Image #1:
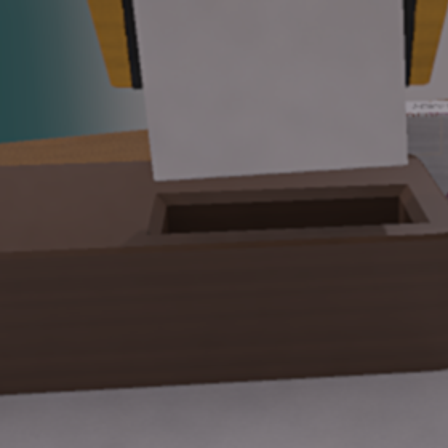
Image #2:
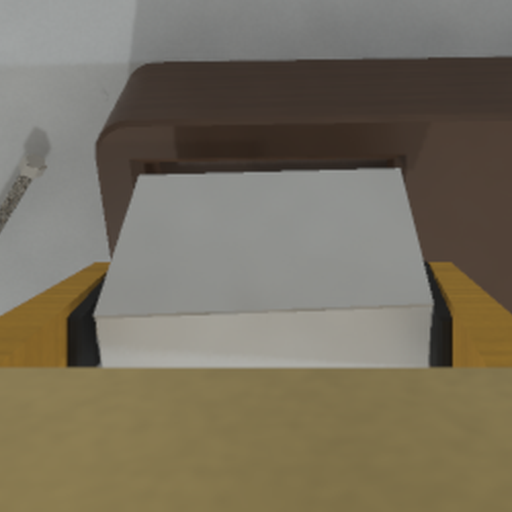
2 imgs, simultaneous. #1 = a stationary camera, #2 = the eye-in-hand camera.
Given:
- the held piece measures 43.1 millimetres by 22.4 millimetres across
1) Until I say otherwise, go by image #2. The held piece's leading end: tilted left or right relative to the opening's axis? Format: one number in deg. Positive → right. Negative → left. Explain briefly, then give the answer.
Leading end at (272, 226)
20 mm back along its center line: (270, 311)
If it were straight, that would be at (265, 310)
The difference has a component of 4.2 px right
At about 6.82 px/mm, that's 4.2 / 6.82 = 0.6 mm
Its rear end leans asin(0.6 / 20) = 2° that way, so its leading end points left
Answer: -2
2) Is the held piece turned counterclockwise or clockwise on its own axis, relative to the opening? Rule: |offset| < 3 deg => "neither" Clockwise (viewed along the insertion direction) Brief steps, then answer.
Across its leading end, its midline runs from (145, 230) to (397, 222)
Matched to the opening, that would run from (146, 230) to (397, 221)
So it's rolled about 0°
Answer: neither
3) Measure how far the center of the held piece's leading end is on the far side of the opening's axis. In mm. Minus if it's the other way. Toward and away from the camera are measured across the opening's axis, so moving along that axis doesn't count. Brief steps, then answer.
Image #2: leading end at (272, 226), opening at (271, 224)
Image #1: leading end at (280, 159), opening at (286, 207)
Let g be the gap along the axis, d the offset away from image #2's camera, and s the offset to the right in image #2
s ≈ 0.2 mm
In image #2 it looks 0.3 mm out along the axis: 0.6 g + 0.8 d = 0.3
In image #1 it looks 8.5 mm out along the axis: 0.97 g + 0.26 d + 0.02 s = 8.5
Solving: g = 10.8 mm, d = -7.8 mm
Answer: -7.8
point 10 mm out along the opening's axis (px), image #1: (284, 154)
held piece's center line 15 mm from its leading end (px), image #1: (273, 73)
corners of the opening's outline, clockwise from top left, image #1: (165, 195), (399, 186), (417, 220), (158, 231)
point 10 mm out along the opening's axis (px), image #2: (268, 259)
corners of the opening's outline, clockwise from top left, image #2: (141, 168), (395, 164), (391, 276), (155, 280)
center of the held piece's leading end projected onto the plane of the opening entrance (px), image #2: (275, 190)
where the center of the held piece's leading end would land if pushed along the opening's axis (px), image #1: (282, 218)
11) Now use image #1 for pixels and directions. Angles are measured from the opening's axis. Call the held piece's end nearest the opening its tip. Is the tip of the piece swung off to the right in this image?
Yes.
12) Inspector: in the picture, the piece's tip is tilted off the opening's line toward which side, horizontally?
Right
